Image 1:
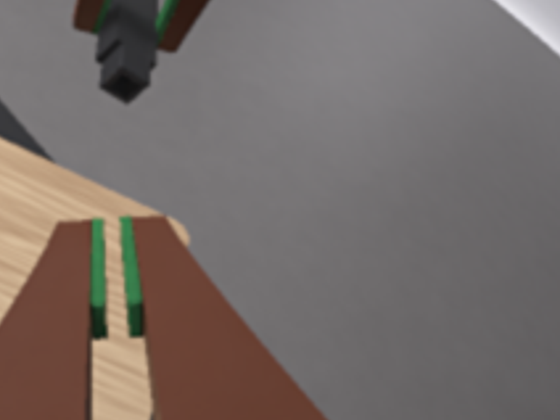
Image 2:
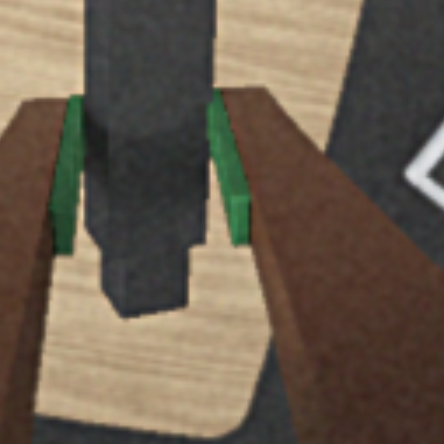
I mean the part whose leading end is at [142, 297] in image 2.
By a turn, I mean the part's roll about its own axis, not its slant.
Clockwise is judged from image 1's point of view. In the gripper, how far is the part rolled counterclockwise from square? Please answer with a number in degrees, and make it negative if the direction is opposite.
-19.7
